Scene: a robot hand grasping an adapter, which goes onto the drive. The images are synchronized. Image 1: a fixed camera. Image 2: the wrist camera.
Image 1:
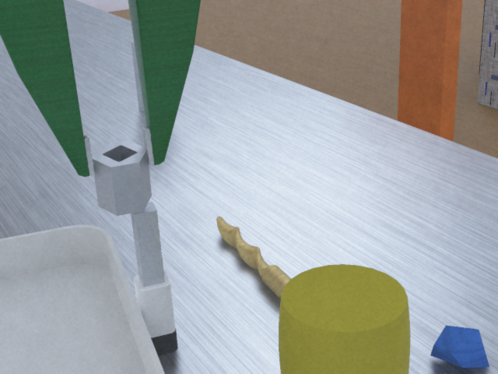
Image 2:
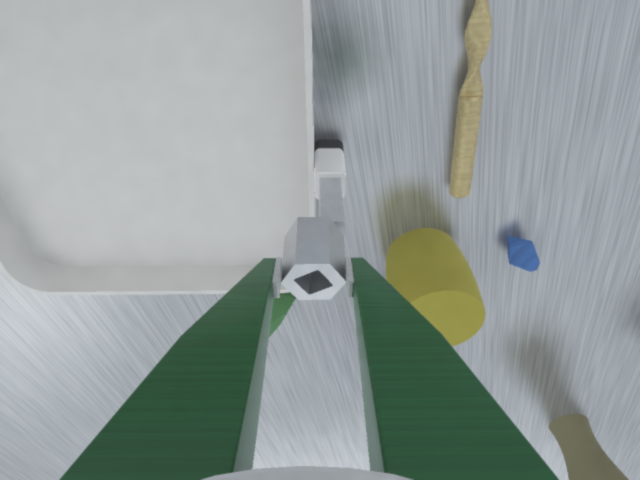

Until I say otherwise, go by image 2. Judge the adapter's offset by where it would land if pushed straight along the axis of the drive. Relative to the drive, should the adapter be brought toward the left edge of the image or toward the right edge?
It should be brought toward the right edge.
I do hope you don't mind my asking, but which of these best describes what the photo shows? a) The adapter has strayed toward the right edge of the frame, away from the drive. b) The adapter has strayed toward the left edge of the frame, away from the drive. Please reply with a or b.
b
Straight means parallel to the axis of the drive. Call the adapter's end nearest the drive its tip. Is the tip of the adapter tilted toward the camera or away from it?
toward
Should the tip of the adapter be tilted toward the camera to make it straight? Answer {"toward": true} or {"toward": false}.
{"toward": false}
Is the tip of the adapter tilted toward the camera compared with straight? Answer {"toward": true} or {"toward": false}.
{"toward": true}
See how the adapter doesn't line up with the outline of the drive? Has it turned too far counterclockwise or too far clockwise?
counterclockwise
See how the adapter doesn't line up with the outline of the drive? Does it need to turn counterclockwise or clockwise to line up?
clockwise
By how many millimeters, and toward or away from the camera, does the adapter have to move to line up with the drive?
1.4 mm away from the camera.
